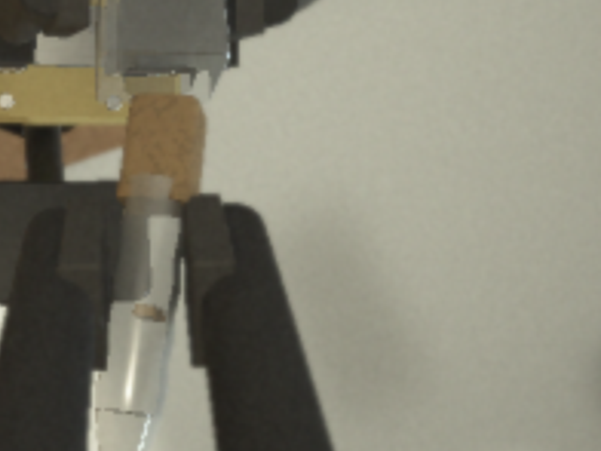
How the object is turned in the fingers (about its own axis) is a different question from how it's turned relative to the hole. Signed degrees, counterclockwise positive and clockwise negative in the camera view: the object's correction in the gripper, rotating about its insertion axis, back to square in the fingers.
-13°
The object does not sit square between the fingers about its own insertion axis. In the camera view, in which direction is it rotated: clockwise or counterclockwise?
Counterclockwise
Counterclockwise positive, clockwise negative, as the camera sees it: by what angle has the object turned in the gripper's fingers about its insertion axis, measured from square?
13°
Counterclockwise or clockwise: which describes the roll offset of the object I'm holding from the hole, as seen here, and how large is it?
Counterclockwise, 19°.
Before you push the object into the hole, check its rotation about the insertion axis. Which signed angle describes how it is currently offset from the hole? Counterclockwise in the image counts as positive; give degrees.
+19°
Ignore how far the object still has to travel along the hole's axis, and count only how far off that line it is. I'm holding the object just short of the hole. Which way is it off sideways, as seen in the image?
Right.
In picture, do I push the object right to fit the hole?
No
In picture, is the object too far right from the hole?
Yes
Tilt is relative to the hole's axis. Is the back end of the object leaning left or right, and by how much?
Left, 9°
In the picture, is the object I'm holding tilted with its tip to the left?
No
